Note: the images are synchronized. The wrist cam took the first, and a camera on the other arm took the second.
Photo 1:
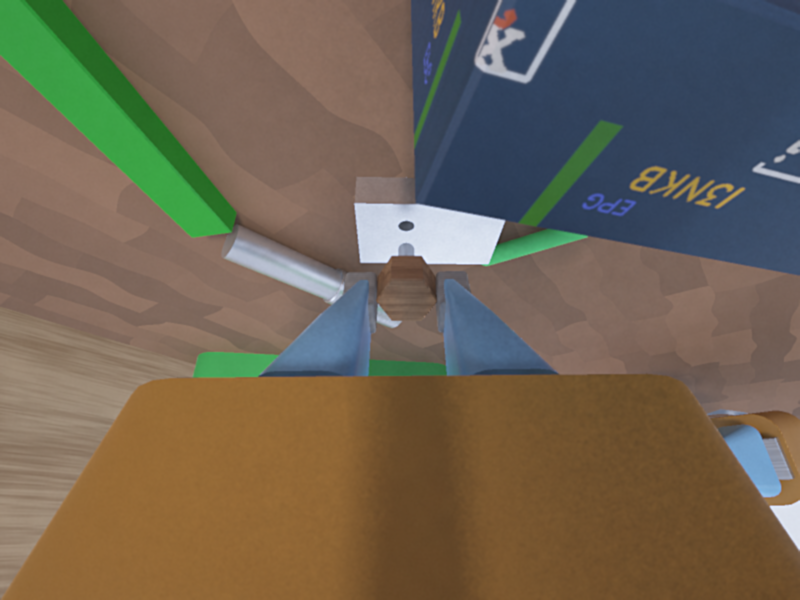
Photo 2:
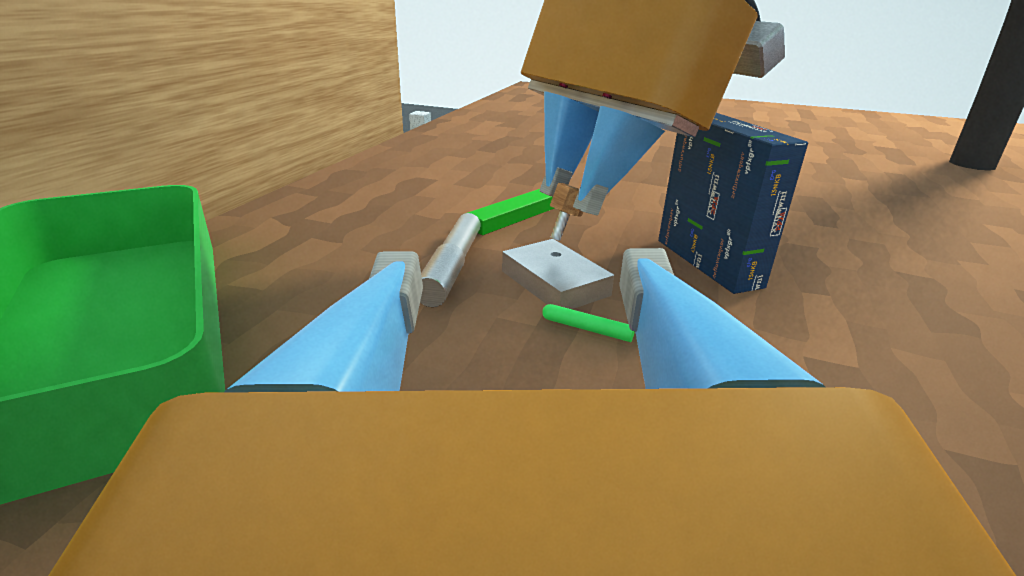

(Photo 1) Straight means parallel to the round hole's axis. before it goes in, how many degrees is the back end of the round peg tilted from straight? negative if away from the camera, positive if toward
+22°
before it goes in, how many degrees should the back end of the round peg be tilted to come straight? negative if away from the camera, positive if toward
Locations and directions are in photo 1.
-22°
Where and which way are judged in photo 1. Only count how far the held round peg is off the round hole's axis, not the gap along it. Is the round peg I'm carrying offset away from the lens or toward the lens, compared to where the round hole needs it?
It's offset away from the lens.
